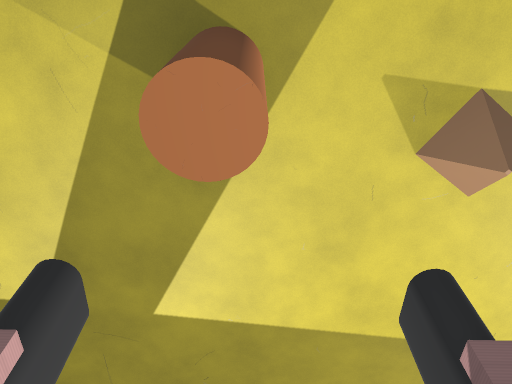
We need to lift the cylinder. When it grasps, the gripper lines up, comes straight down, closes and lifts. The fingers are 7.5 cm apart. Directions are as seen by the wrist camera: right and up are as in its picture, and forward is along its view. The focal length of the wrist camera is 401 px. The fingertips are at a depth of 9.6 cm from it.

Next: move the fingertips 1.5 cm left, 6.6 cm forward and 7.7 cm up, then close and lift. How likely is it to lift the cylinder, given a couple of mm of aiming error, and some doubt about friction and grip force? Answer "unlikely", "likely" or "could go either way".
likely

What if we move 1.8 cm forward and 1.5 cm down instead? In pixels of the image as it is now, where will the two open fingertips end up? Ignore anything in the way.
[114, 327] and [378, 333]

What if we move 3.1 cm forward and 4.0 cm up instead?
[129, 137] and [366, 145]

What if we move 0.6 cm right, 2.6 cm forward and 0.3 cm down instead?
[142, 278] and [388, 284]
